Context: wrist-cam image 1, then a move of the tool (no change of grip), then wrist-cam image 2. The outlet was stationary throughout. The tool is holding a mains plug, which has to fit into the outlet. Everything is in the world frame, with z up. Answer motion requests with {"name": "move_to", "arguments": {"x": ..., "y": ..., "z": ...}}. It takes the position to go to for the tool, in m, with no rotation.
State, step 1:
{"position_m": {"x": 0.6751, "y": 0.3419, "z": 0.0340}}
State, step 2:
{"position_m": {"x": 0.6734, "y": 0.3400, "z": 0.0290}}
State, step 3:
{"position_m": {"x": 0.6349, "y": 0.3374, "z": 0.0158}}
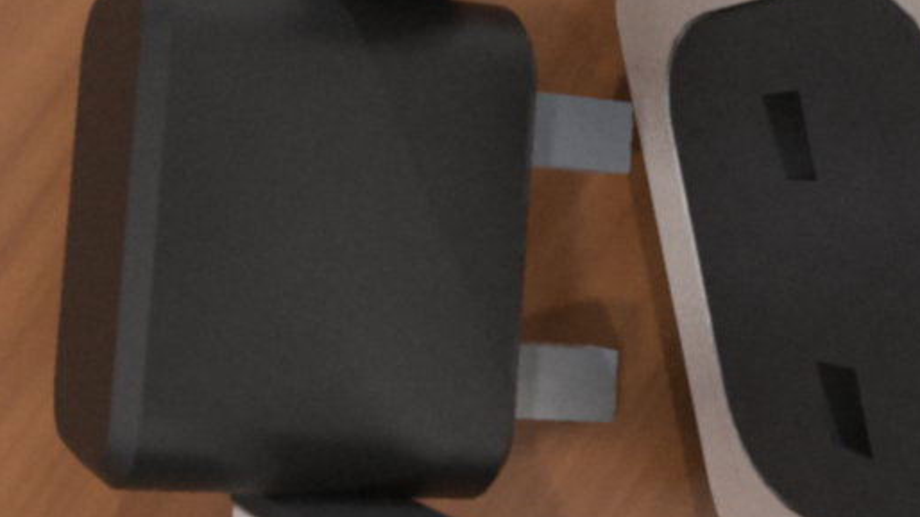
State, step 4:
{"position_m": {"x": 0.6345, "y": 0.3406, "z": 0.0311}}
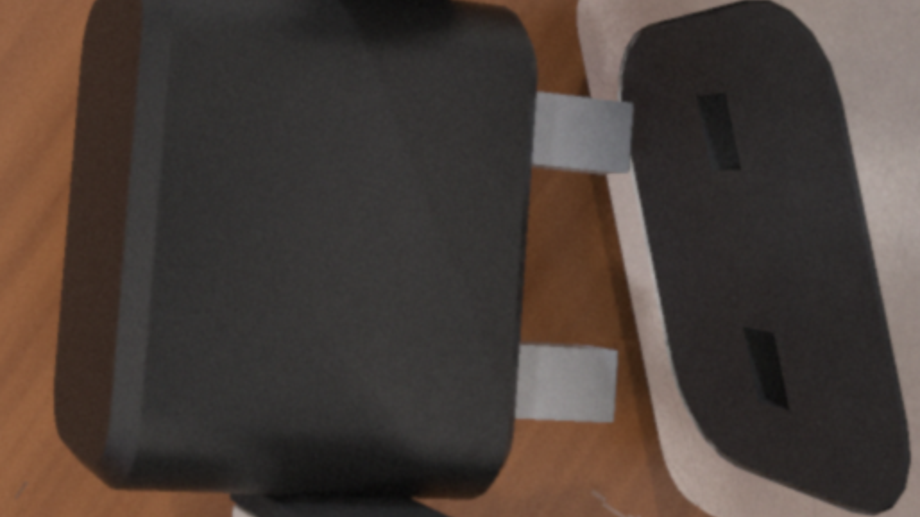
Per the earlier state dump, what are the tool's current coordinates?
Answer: {"x": 0.6345, "y": 0.3406, "z": 0.0311}
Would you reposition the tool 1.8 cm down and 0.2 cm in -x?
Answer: {"name": "move_to", "arguments": {"x": 0.6325, "y": 0.3406, "z": 0.0131}}
